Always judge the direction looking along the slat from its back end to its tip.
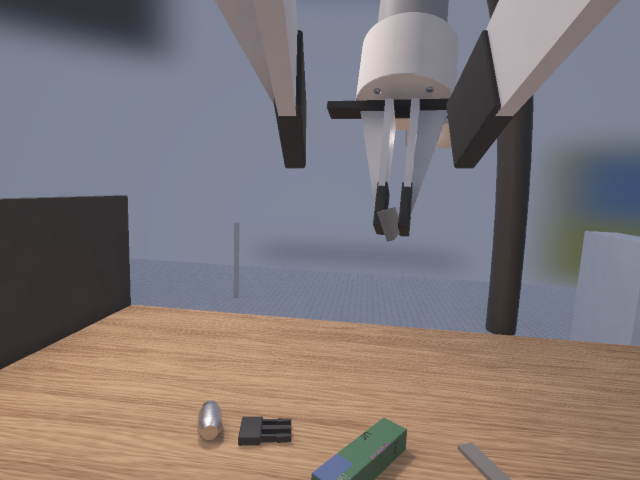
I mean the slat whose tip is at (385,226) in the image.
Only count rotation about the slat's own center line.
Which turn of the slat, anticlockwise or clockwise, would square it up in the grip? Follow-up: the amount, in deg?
22 degrees anticlockwise

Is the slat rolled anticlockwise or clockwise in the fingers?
clockwise
